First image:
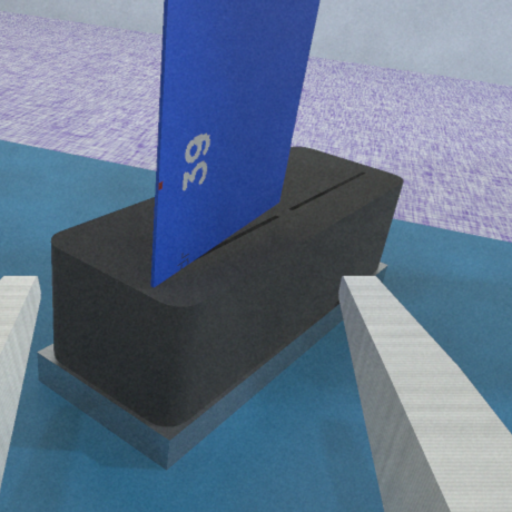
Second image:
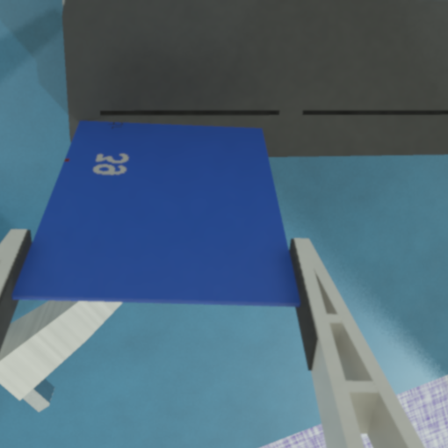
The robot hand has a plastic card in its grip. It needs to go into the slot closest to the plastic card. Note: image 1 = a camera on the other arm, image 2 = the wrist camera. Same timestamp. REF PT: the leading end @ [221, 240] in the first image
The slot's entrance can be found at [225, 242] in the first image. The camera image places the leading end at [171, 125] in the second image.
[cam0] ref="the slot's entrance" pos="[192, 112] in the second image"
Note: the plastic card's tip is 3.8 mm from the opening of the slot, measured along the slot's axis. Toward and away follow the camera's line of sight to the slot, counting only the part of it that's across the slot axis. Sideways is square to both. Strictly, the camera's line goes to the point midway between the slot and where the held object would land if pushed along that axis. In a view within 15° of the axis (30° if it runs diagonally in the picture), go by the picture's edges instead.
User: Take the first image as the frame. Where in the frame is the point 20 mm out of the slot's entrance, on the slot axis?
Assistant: [235, 172]
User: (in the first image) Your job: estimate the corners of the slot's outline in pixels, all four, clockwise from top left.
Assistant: [160, 273], [274, 215], [278, 217], [165, 275]
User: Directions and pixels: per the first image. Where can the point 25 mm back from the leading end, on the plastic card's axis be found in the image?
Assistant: [233, 153]
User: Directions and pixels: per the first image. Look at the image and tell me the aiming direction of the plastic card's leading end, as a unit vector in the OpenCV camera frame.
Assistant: [-0.08, 0.75, 0.65]
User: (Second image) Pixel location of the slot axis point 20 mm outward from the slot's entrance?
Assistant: [201, 133]
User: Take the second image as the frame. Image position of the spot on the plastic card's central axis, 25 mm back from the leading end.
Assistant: [168, 161]
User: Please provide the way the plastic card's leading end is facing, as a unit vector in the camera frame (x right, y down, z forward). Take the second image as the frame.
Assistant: [-0.03, -0.55, 0.83]
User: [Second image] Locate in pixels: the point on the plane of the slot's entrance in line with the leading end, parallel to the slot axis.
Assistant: [170, 121]
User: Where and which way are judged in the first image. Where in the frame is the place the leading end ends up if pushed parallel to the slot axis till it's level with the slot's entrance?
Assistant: [219, 253]
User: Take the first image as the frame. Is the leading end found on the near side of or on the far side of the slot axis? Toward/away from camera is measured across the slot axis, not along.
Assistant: near side
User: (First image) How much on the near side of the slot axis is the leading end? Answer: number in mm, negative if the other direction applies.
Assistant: 7.0
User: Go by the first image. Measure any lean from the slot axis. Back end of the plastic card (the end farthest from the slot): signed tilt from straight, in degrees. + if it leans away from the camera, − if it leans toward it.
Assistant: -9°
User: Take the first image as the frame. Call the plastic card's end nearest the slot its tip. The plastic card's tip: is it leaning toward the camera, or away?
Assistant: away
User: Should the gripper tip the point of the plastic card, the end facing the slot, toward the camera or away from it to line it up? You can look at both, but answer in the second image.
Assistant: Away from it
